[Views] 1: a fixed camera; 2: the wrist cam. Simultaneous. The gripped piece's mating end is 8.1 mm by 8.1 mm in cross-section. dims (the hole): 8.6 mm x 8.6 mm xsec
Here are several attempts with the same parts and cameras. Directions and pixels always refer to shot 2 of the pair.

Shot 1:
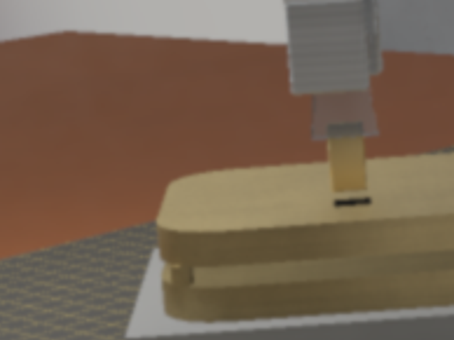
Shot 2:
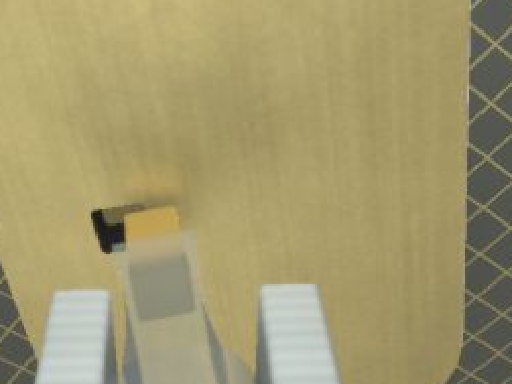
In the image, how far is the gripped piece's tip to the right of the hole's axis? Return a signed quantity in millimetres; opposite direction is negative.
4.7

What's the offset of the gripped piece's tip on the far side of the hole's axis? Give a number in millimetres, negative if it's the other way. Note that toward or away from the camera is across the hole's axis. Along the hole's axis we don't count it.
-1.4

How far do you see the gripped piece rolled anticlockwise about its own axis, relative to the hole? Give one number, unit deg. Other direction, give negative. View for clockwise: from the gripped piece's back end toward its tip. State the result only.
-2

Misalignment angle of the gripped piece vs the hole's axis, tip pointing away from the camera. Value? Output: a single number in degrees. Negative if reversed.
2

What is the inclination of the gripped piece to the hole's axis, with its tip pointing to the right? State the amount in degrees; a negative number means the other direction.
-7

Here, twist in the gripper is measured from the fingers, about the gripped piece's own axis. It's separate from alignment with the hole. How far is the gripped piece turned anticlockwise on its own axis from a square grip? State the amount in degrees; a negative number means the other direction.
7

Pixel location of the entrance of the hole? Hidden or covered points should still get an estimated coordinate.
[122, 229]

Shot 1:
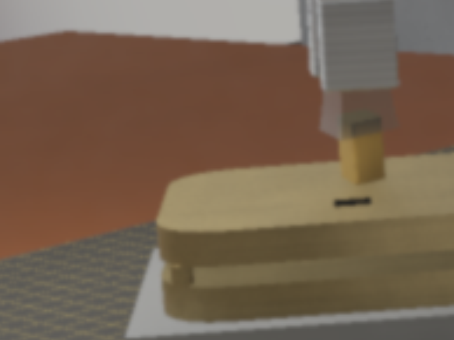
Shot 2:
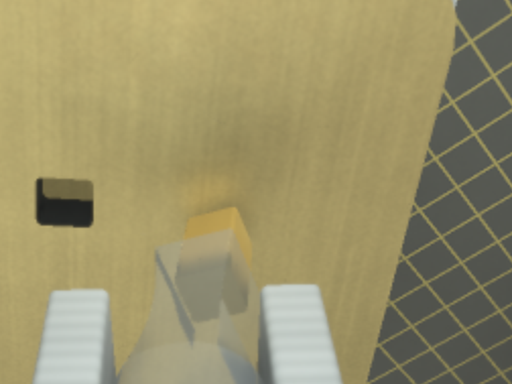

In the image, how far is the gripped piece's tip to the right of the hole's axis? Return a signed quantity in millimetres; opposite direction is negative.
23.8

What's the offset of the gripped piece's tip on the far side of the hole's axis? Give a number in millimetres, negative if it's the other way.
3.5

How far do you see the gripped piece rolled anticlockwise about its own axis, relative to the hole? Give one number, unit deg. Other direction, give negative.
26

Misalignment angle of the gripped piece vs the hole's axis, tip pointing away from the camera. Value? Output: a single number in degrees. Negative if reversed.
0

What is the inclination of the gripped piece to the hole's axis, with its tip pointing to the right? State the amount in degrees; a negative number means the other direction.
8

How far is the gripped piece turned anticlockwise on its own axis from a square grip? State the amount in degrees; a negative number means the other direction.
20

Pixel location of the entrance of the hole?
[64, 203]
